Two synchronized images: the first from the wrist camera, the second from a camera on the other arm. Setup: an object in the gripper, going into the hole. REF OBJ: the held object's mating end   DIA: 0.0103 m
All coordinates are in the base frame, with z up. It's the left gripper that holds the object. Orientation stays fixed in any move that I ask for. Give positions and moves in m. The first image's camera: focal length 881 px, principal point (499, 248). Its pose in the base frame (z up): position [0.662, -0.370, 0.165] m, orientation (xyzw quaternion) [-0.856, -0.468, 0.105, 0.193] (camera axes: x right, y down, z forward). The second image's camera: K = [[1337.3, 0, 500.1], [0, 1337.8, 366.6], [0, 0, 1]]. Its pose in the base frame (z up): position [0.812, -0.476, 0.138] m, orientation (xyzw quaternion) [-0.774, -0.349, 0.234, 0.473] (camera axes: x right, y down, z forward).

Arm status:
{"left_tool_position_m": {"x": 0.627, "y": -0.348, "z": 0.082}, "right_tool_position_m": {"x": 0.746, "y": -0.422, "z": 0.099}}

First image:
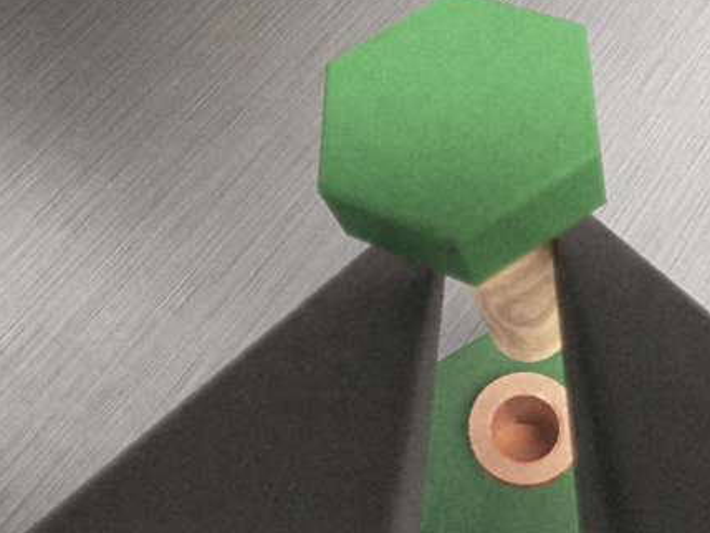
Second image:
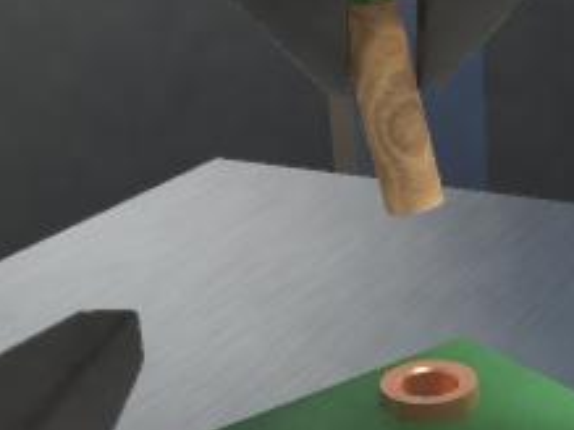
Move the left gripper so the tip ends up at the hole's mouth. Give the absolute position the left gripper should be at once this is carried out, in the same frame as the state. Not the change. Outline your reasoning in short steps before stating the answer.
Now at {"x": 0.627, "y": -0.348, "z": 0.082}
Move by {"x": 0.005, "y": -0.003, "z": -0.032}
x: 0.627 + 0.005 = 0.632
y: -0.348 - 0.003 = -0.351
z: 0.082 - 0.032 = 0.050
Answer: {"x": 0.632, "y": -0.351, "z": 0.050}

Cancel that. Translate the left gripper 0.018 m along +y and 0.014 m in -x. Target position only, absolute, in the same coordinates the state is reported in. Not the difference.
{"x": 0.613, "y": -0.330, "z": 0.082}
